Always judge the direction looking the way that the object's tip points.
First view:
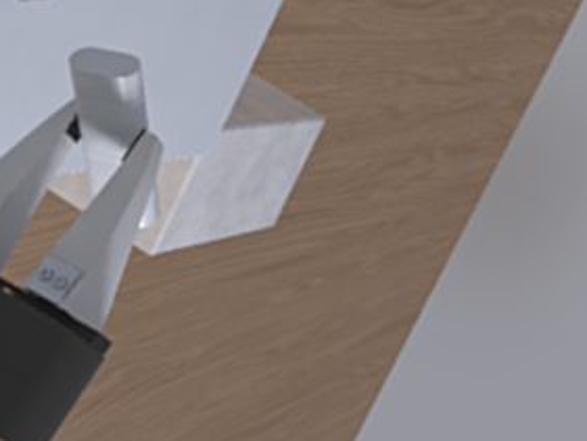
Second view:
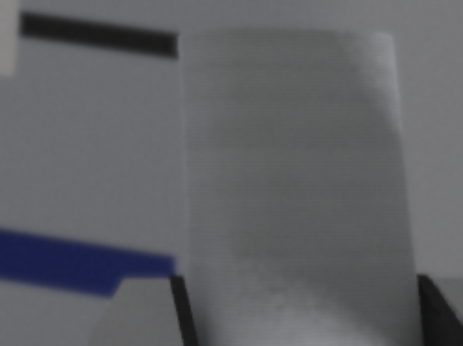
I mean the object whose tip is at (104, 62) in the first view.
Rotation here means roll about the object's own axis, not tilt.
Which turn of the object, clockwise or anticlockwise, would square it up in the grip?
anticlockwise

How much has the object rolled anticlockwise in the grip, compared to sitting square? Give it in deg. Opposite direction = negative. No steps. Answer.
-18

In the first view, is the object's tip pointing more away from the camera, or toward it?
toward
